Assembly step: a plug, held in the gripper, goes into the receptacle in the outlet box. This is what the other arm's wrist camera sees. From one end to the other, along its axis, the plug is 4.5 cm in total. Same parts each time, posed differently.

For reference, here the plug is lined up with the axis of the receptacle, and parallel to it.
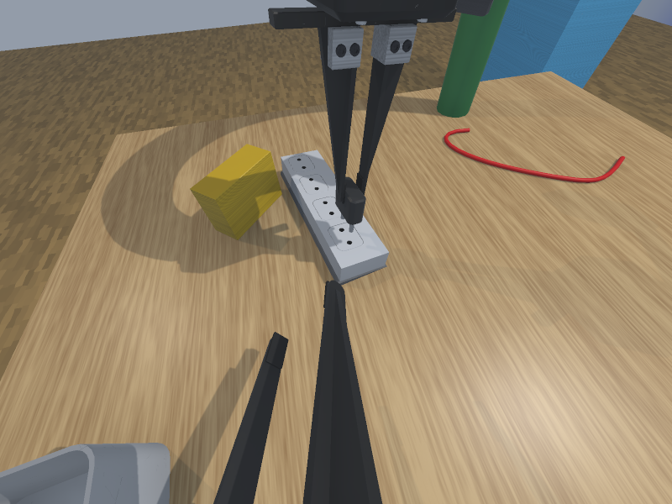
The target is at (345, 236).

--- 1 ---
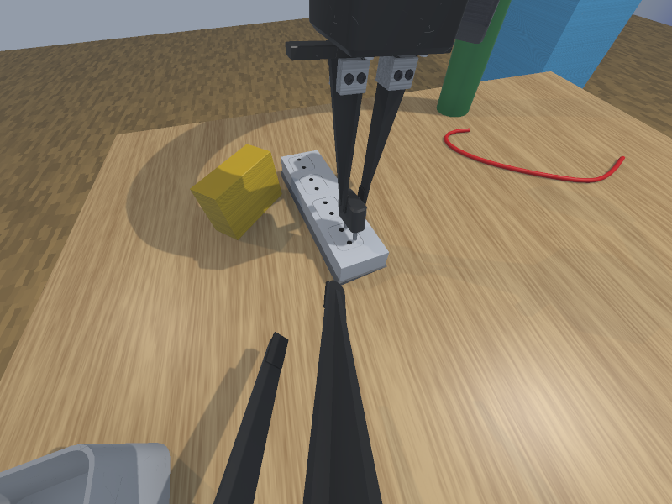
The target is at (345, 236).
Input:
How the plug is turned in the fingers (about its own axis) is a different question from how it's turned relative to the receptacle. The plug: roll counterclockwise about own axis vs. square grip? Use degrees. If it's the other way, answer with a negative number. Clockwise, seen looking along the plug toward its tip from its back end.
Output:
1
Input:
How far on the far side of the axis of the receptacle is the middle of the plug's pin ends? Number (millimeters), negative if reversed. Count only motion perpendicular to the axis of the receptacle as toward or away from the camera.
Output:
1.9
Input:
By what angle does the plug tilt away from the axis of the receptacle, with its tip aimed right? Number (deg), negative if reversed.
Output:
3

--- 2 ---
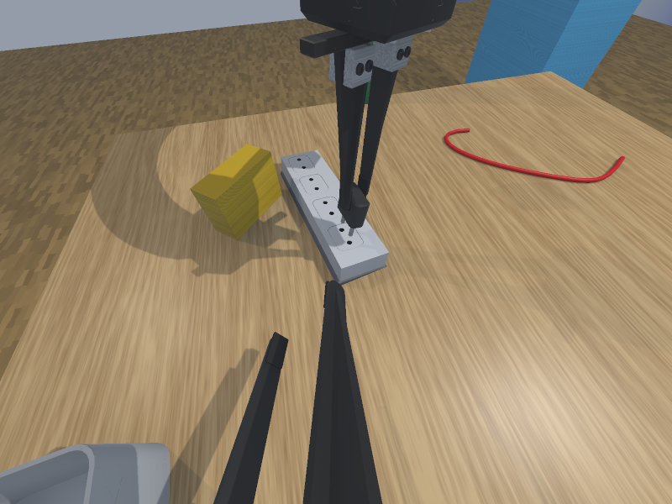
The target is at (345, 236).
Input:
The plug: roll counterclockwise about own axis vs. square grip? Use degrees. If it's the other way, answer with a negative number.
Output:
-26
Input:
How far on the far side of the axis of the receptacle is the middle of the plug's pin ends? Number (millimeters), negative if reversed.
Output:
0.0
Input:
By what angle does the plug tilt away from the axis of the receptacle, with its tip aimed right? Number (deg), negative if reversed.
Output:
-6

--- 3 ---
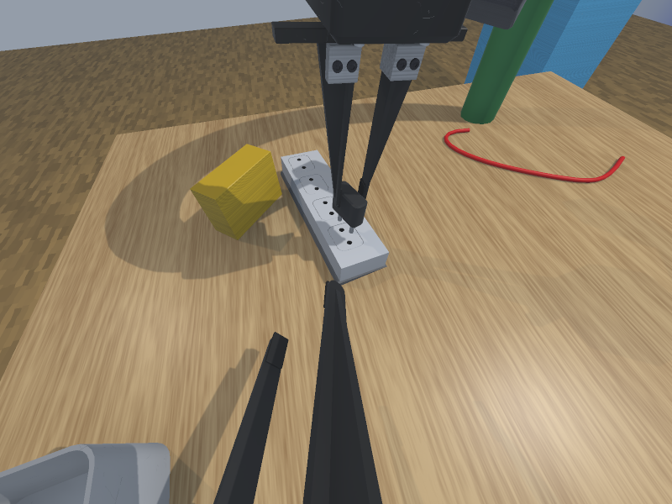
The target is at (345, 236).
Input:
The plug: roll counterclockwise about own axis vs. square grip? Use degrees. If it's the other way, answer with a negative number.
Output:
20
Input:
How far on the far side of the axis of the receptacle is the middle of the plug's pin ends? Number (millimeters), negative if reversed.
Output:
2.4
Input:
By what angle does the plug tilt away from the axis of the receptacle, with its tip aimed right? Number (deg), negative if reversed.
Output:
-2

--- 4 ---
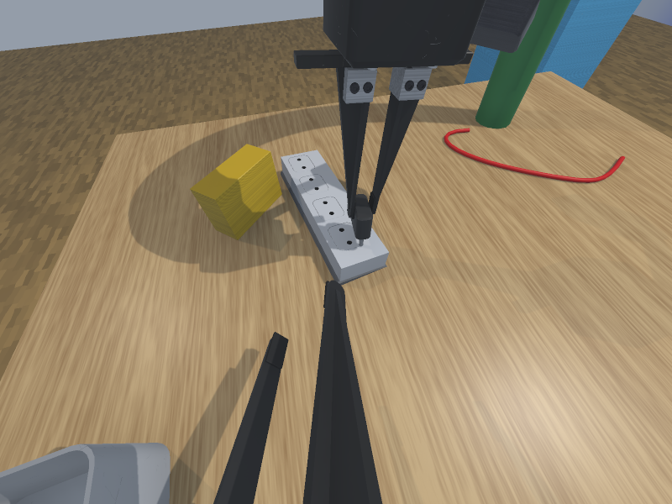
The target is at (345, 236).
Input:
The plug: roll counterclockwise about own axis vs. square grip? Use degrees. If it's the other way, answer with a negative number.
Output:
-7
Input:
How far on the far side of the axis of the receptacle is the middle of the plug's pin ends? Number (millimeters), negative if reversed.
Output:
-0.4
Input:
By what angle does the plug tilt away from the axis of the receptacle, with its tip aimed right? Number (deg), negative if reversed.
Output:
4

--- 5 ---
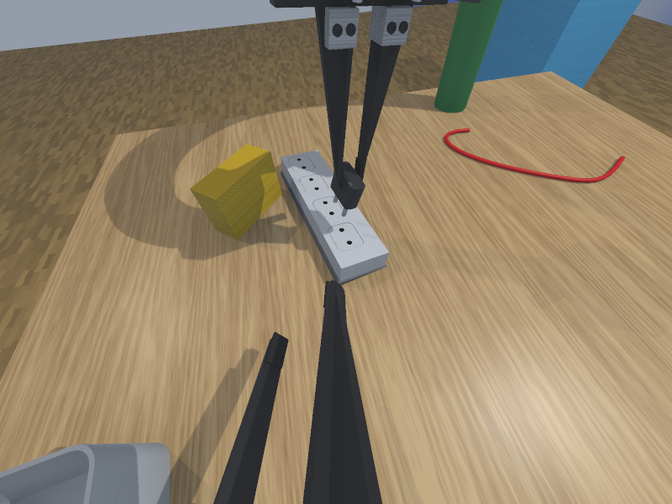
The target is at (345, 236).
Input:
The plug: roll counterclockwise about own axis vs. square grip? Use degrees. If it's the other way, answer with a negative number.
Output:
3
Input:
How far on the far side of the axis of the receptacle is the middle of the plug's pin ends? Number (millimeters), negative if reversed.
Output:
16.2
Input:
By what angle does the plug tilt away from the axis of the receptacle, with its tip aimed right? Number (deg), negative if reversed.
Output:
-11

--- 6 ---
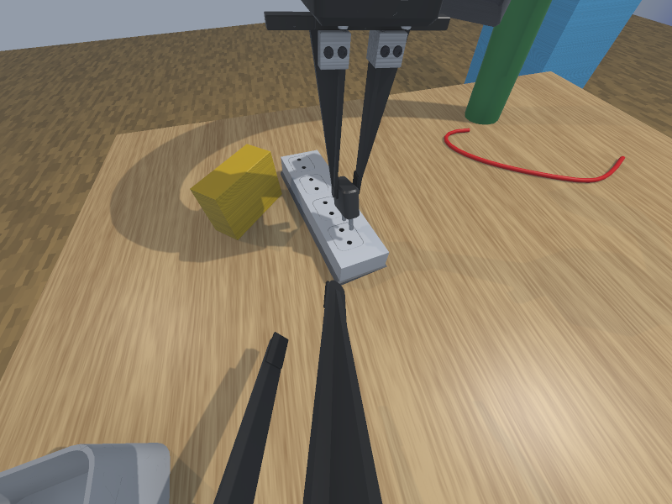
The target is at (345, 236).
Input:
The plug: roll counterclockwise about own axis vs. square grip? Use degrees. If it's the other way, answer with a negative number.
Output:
5
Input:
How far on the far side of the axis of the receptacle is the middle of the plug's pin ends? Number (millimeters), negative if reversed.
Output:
2.9
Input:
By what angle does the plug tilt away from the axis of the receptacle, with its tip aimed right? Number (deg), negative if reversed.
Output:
9

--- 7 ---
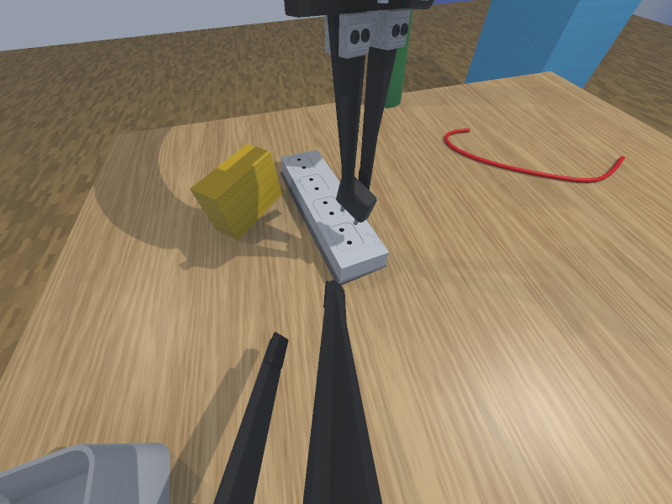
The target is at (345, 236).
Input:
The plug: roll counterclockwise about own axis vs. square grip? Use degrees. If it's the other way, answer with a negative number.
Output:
1
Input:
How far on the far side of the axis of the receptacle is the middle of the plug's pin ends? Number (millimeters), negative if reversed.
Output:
5.2
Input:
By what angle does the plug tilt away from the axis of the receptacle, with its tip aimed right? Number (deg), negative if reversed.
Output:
-7
